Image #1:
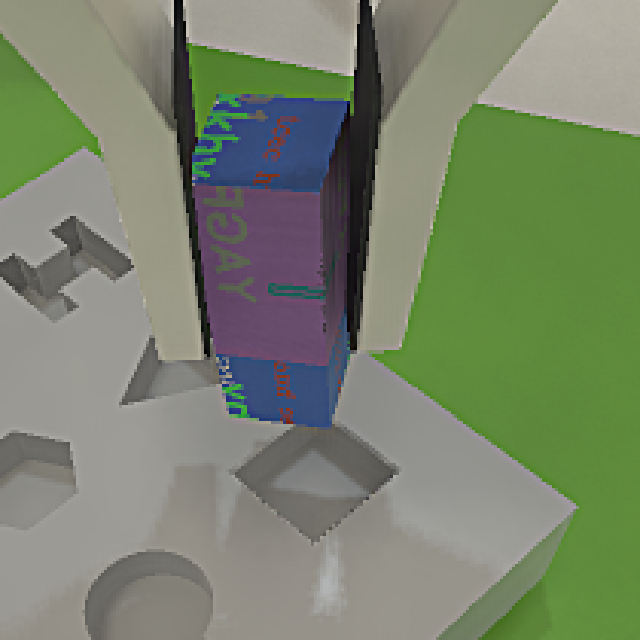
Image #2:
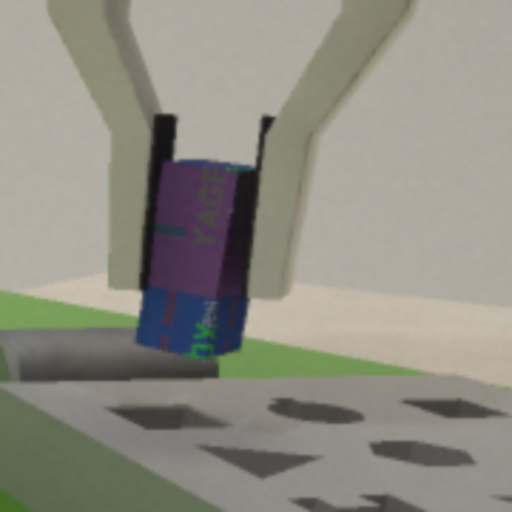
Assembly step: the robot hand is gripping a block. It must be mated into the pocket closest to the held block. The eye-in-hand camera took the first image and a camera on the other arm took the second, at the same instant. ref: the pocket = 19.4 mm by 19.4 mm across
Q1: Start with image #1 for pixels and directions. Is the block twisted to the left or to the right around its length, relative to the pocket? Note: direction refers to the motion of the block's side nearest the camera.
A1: Right
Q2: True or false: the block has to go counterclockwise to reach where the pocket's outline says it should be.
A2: False.
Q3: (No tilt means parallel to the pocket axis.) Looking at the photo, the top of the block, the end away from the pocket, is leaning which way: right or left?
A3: left
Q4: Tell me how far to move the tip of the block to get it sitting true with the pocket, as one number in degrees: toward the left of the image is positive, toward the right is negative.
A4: 3°
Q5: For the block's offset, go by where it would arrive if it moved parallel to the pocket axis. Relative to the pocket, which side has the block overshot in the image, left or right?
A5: Left
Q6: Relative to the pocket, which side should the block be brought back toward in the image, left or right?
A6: Right
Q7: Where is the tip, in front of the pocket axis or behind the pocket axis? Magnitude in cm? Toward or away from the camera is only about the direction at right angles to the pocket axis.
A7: 0.4 cm behind
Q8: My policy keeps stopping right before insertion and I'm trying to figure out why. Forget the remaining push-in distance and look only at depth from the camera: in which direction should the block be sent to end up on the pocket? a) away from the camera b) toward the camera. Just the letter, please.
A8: b
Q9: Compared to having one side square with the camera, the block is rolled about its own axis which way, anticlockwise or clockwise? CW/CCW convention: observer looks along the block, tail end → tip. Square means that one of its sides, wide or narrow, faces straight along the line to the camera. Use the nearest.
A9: Clockwise
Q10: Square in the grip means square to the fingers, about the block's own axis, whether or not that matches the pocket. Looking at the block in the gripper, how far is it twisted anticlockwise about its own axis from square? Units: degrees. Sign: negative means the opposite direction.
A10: -16
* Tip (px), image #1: (291, 383)
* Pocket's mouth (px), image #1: (314, 471)
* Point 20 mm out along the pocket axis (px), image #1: (313, 380)
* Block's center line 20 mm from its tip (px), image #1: (279, 263)
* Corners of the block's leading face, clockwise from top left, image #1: (255, 340), (352, 350), (330, 429), (228, 416)
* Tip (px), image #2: (187, 347)
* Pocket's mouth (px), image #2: (167, 416)
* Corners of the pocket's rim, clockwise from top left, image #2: (103, 407), (185, 404), (233, 426), (147, 429)
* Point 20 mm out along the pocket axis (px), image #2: (179, 319)
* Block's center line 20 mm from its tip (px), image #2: (205, 245)
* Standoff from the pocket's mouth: 1.5 cm
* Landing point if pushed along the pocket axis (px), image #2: (177, 422)
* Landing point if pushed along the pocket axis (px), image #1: (294, 451)
